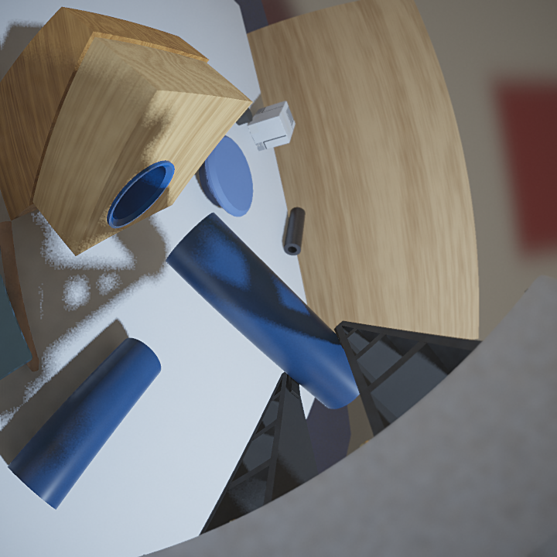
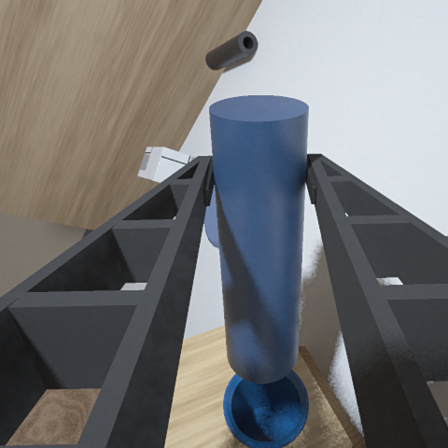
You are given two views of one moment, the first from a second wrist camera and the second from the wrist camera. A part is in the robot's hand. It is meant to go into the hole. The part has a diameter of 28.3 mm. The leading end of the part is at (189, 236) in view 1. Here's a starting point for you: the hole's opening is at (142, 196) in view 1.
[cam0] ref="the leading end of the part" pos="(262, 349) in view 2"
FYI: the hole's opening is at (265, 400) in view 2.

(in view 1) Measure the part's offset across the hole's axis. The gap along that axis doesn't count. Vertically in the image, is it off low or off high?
High
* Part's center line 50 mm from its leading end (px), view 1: (274, 319)
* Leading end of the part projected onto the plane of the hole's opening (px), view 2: (263, 389)
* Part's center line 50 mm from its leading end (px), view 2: (260, 246)
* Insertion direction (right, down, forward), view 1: [-0.70, -0.70, -0.15]
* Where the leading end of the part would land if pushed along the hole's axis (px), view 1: (148, 194)
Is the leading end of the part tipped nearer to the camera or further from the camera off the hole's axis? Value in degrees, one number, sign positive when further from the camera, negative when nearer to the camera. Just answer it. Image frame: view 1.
-2.4
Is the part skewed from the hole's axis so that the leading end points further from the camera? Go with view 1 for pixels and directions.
No
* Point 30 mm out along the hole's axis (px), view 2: (265, 353)
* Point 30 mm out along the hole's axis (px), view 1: (192, 247)
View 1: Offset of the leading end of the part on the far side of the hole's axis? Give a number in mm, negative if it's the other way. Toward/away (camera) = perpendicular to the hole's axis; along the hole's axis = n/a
+4.1
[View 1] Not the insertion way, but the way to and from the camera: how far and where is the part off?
4.1 mm too far from the camera
